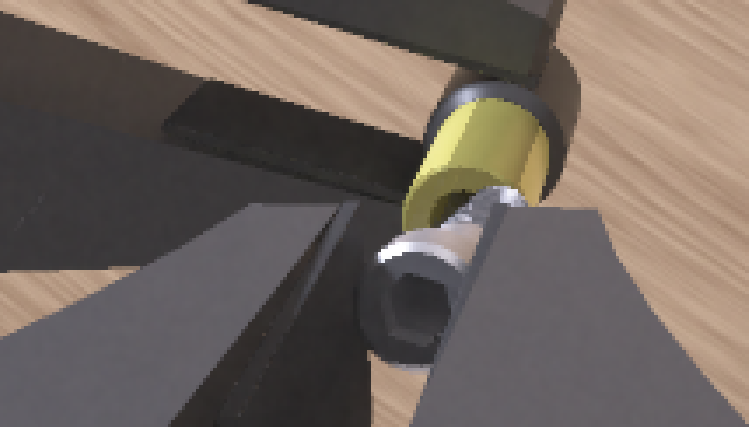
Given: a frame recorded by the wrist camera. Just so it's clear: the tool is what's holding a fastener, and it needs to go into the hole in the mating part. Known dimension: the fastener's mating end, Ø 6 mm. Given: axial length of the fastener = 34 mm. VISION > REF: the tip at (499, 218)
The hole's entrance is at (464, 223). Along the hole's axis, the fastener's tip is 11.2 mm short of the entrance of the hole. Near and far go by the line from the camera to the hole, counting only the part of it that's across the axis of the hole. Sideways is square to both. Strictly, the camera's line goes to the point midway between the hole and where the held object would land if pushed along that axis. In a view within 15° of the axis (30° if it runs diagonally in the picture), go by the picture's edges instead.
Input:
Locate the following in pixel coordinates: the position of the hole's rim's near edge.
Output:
(476, 192)

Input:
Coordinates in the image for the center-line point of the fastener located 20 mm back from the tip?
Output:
(455, 266)

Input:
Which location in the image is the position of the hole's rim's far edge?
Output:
(453, 254)

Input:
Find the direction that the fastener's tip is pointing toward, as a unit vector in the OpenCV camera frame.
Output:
[0.04, -0.16, 0.99]

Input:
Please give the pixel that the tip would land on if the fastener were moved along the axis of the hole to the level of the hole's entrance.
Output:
(514, 176)

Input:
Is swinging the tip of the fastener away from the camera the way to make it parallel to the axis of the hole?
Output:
no

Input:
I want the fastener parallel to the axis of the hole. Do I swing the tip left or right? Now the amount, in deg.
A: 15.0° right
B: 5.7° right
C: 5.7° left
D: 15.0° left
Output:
C

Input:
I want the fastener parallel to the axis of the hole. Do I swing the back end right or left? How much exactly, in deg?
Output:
5.7° right

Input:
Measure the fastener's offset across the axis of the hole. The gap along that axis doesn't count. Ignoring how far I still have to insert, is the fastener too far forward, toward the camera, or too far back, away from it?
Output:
It's too far forward.

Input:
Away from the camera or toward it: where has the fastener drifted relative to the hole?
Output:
Toward it
